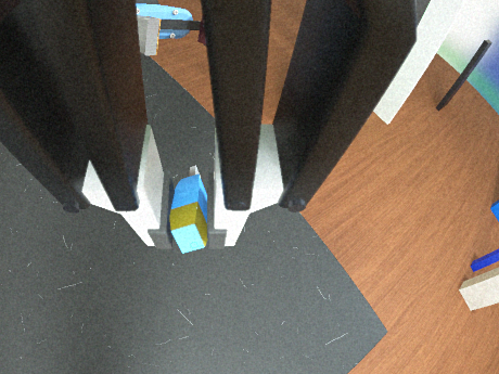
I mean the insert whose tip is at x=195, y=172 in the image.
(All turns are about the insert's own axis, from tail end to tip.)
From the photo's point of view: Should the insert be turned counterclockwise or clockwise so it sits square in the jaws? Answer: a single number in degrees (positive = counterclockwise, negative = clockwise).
-19
